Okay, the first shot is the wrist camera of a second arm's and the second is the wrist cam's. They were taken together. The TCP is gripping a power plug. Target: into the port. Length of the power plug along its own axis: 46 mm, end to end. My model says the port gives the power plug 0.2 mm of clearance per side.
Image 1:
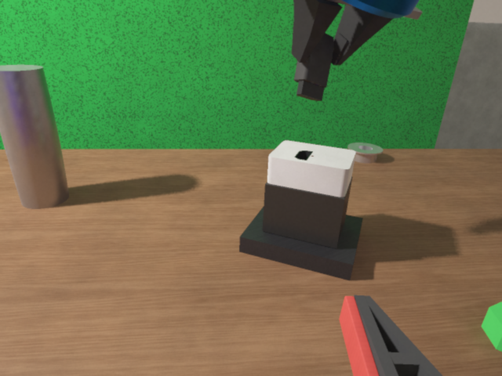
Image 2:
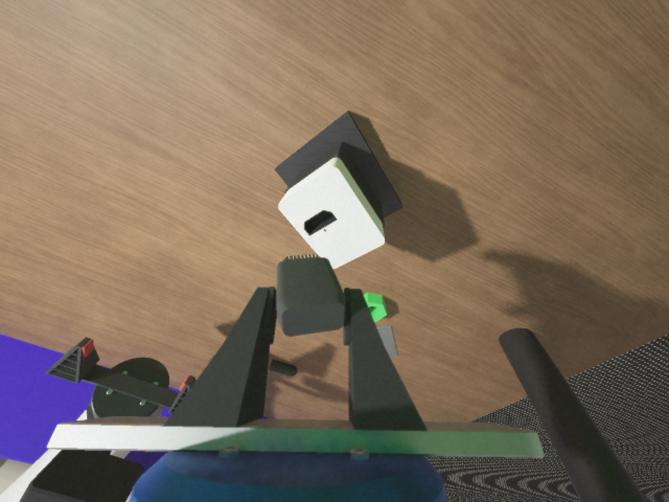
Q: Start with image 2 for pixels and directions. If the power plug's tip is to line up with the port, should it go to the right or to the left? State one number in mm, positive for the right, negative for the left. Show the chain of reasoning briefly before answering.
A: Tip at (302,262), port at (318,222)
Gap along the axis ≈ 45.2 mm
Pushed straight in, it lands at (316,222)
Its miss has a component of 2.3 px to the left
Scale that way ≈ 1.51 px/mm
Offset = 2.3 / 1.51 = 1.5 mm
So: 1.5
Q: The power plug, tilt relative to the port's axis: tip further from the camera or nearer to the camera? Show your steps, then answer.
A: Tip at (302,262)
30 mm back along its center line: (308,294)
If it were straight, that would be at (288,306)
The difference has a component of 13.9 px nearer to the camera
At about 1.73 px/mm, that's 13.9 / 1.73 = 8.0 mm
Its tail end leans asin(8.0 / 30) = 15° that way, so its tip points further from the camera
So: Further
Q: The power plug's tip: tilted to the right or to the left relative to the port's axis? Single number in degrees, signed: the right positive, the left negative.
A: -12
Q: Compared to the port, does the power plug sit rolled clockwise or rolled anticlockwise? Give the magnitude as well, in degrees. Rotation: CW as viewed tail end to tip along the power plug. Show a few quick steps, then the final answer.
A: Across its tip, its midline runs from (281,264) to (323,260)
Matched to the port, that would run from (286,275) to (319,249)
So it's rolled about 36° clockwise
So: Clockwise, 36°
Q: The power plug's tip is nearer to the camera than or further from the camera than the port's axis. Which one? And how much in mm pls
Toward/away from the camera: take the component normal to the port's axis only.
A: Further, 0.5 mm
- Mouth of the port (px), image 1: (303,154)
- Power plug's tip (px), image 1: (307,97)
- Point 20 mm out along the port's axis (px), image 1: (305,130)
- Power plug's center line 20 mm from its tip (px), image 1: (312,70)
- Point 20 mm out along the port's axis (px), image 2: (313,237)
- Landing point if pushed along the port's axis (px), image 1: (301,155)
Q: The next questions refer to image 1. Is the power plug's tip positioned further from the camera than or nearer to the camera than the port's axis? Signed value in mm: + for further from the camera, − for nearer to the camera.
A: -1.1
